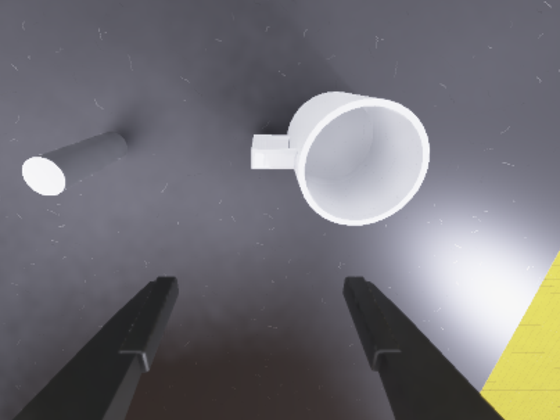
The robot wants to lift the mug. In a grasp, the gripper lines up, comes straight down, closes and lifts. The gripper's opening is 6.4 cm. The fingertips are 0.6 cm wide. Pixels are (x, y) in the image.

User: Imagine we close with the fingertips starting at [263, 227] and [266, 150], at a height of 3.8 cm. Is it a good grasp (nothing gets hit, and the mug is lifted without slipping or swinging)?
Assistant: No
